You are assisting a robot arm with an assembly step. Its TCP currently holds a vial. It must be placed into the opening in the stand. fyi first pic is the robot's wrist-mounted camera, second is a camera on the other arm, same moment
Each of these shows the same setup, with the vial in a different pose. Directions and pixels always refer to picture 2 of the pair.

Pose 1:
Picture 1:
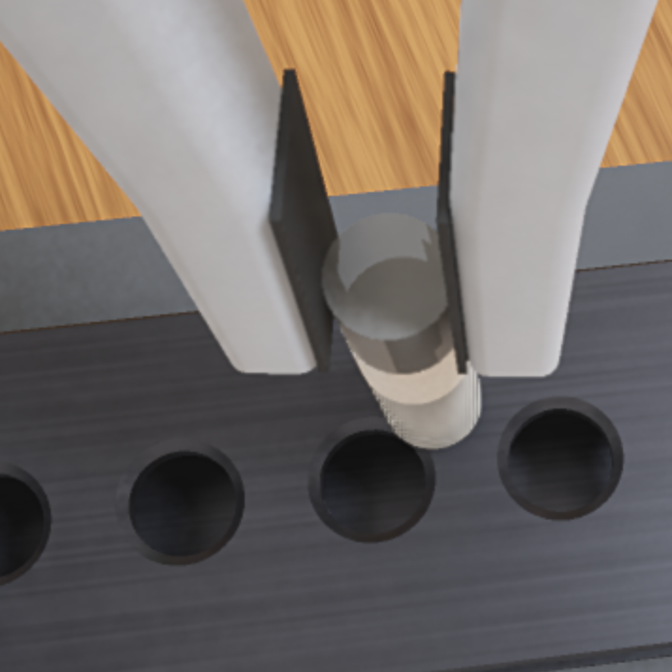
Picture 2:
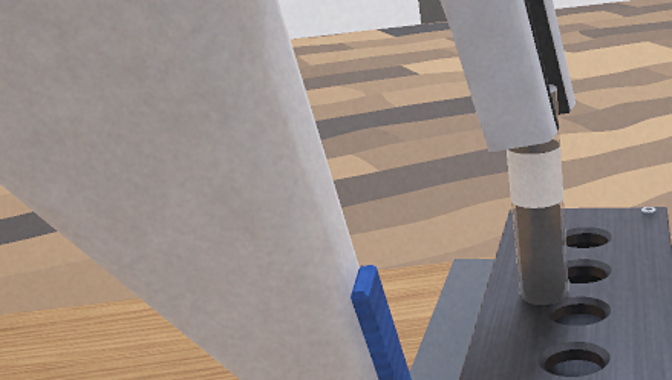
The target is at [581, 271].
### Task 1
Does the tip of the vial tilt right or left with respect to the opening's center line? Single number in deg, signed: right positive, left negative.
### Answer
0.6
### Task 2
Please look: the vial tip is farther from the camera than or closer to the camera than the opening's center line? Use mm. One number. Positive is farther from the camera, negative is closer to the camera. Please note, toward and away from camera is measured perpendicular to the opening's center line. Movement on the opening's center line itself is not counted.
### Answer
-13.3
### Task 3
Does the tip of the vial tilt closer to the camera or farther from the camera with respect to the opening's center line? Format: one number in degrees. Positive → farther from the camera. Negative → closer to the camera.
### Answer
1.0
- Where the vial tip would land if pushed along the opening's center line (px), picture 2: [544, 295]

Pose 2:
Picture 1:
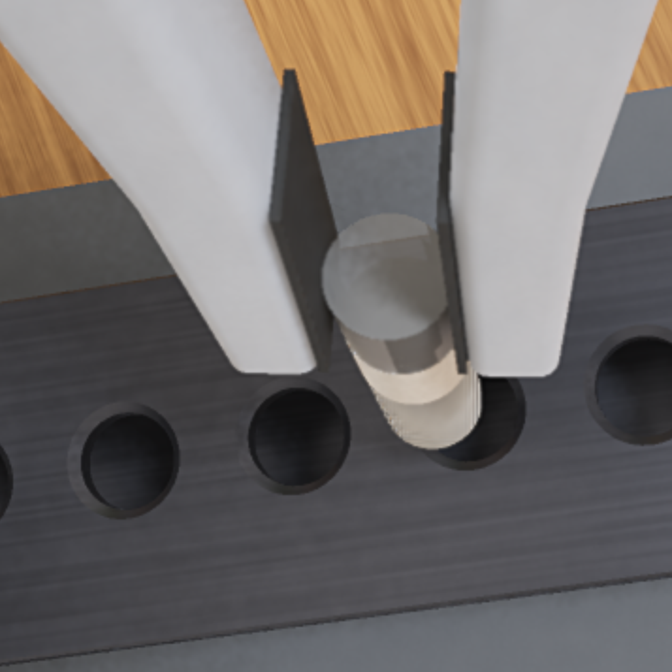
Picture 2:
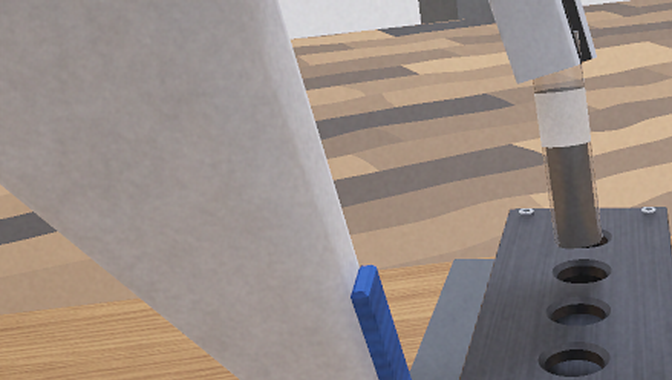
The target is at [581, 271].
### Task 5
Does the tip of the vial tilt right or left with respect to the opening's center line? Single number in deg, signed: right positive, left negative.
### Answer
4.8
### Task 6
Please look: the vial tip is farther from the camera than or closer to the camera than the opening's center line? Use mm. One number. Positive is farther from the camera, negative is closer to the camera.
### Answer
-2.2
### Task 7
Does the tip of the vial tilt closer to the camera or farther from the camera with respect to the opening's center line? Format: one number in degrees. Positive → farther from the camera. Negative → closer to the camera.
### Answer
-8.7
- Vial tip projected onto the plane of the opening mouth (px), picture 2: [580, 274]

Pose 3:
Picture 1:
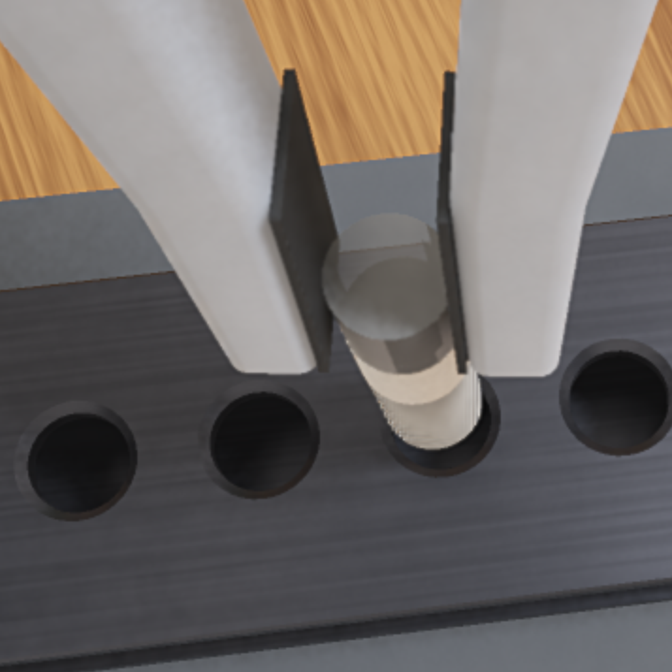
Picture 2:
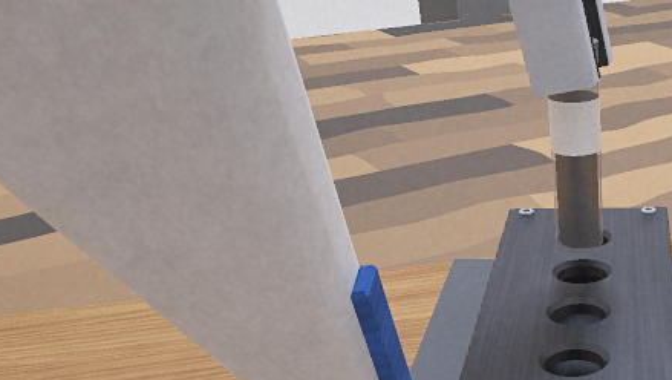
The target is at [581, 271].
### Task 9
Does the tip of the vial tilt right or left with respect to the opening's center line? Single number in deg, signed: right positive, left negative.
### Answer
0.0
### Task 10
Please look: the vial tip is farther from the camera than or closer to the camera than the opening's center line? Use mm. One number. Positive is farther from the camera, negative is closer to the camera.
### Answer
-0.2
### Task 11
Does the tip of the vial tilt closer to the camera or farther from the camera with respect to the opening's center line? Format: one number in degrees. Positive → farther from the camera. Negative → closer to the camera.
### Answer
0.0
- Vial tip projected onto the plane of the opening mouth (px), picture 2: [581, 271]

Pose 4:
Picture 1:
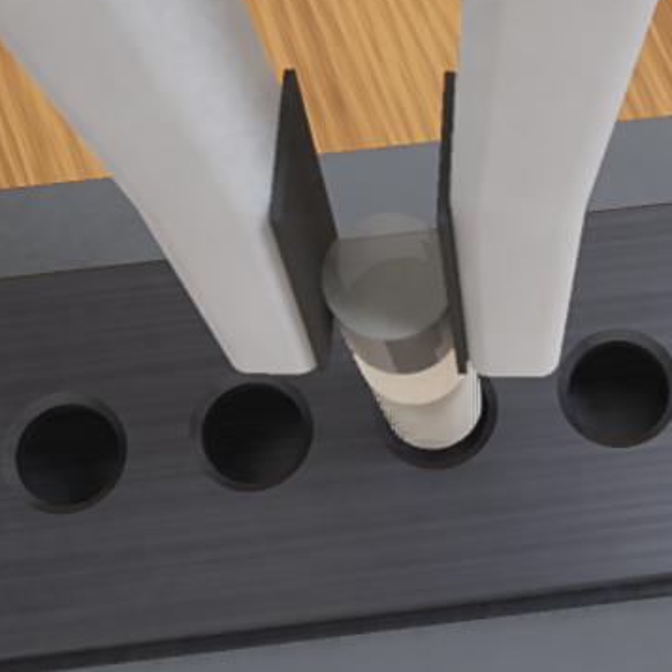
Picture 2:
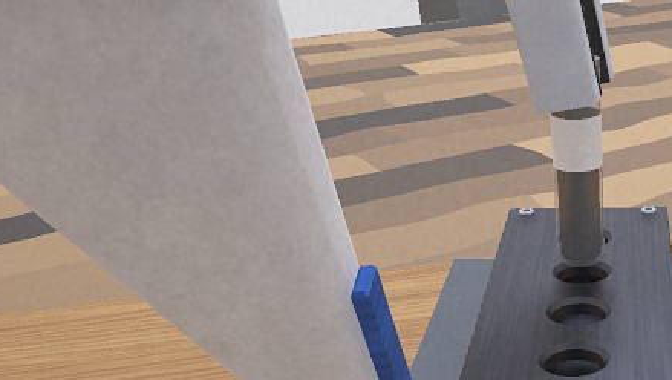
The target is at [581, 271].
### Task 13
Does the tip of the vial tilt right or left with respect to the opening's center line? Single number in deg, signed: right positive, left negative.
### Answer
0.0
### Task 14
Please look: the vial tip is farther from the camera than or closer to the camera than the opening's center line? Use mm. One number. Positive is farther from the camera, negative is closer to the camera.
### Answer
0.0
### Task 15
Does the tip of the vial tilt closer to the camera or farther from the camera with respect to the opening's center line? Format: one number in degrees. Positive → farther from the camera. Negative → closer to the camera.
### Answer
0.0
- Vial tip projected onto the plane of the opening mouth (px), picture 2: [581, 271]

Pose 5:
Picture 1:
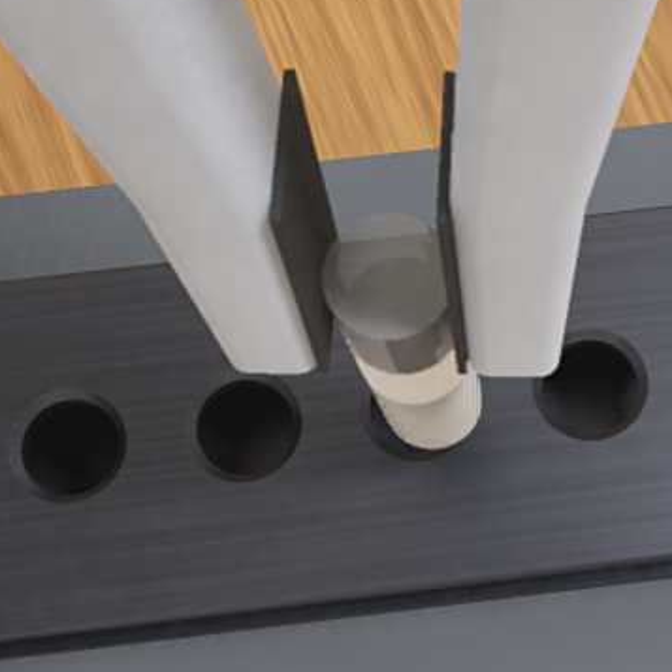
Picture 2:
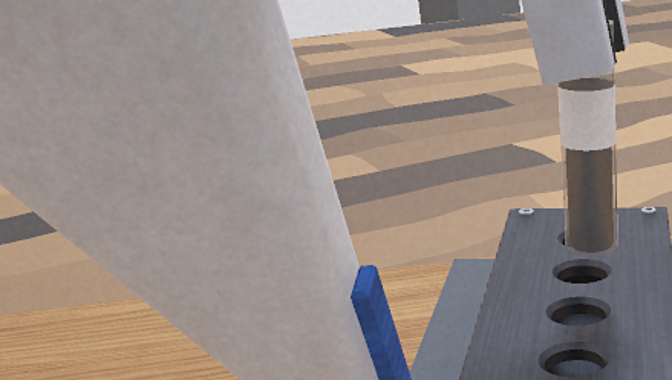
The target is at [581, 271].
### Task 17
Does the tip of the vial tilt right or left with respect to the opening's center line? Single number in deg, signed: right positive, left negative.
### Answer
0.0
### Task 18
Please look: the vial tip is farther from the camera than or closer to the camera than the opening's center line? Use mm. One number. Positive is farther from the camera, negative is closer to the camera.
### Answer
-19.3
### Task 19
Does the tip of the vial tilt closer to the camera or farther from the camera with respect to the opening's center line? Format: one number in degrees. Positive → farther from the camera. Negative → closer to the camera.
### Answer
0.0
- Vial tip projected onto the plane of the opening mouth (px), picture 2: [594, 305]
